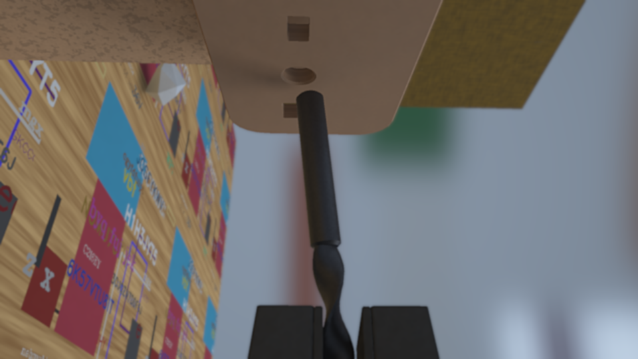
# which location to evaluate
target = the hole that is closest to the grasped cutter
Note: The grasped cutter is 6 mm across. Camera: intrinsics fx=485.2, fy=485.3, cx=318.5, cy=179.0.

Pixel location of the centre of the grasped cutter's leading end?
(309, 96)
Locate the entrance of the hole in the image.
(298, 76)
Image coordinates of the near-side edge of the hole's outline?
(298, 67)
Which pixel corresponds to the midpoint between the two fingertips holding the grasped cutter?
(340, 327)
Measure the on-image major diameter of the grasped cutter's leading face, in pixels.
22 px
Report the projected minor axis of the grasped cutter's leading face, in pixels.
12 px
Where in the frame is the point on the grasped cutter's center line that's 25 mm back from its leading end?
(321, 205)
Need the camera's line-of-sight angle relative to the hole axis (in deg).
60 degrees
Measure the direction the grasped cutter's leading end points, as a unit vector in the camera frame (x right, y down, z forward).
[-0.10, -0.92, 0.38]
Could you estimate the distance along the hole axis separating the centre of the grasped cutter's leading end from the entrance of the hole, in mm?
3 mm
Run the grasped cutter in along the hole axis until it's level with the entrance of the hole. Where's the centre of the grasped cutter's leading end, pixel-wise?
(309, 83)
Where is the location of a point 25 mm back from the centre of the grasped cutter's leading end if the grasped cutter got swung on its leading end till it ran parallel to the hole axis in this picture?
(307, 208)
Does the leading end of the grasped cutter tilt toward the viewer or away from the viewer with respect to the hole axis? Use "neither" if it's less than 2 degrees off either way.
Away
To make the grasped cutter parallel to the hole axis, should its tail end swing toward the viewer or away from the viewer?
Away
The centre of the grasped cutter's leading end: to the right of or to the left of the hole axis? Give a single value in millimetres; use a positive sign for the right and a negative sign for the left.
2
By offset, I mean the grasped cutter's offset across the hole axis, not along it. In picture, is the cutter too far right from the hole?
Yes
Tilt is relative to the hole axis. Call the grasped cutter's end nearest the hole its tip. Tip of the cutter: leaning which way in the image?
Left
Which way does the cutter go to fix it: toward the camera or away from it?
Toward the camera, 3 mm.
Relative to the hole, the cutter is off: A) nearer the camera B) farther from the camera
B
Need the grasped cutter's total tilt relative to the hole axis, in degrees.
7 degrees
